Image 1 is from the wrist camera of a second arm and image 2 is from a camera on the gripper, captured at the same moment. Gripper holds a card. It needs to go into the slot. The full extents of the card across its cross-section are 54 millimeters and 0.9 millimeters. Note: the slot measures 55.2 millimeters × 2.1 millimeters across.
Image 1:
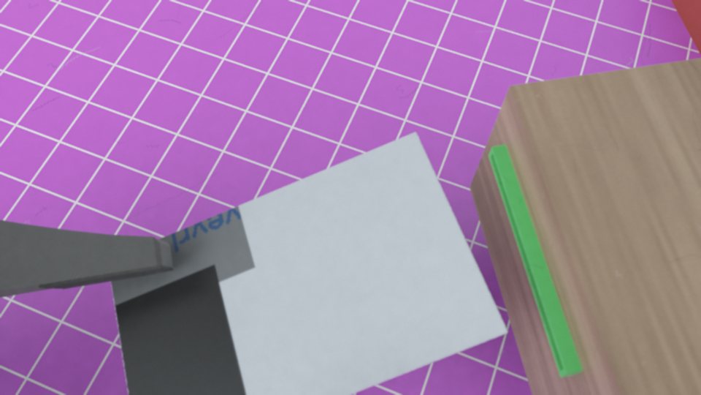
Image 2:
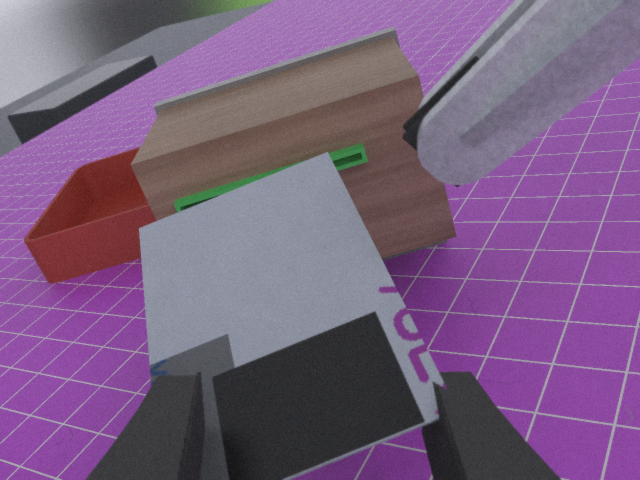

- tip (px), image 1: (458, 223)
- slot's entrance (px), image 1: (524, 254)
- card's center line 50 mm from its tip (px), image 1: (260, 304)
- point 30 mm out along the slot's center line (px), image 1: (401, 275)
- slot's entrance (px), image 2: (270, 183)
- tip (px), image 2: (233, 190)
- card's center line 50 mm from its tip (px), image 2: (269, 322)
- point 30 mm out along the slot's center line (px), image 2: (267, 230)
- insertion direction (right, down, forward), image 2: [-0.04, -0.46, 0.88]
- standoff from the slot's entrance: 15.4 mm
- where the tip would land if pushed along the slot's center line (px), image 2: (237, 169)
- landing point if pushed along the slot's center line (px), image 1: (522, 213)
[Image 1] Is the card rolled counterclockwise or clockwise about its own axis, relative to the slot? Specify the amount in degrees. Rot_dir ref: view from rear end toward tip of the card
counterclockwise, 1.7°
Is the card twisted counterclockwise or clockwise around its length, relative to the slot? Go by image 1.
counterclockwise
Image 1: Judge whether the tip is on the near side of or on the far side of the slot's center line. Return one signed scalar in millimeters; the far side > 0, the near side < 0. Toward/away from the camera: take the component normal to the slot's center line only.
-4.0
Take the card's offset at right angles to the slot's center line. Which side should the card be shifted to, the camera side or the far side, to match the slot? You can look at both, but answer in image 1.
The far side, 4.0 mm.
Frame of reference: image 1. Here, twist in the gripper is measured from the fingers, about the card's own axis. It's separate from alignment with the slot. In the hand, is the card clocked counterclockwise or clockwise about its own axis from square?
counterclockwise
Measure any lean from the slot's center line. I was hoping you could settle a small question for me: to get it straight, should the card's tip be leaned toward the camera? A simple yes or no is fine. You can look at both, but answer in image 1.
No
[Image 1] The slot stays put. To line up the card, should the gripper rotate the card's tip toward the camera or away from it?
Rotate the tip 10.3° away from the camera.
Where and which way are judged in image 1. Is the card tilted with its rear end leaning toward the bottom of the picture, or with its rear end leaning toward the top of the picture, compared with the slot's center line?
down
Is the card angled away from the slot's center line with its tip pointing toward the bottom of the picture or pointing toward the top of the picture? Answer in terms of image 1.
up
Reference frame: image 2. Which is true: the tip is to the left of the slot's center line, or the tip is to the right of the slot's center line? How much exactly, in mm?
left, 9.8 mm
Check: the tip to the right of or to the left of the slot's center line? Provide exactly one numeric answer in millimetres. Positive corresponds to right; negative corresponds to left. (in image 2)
-9.8
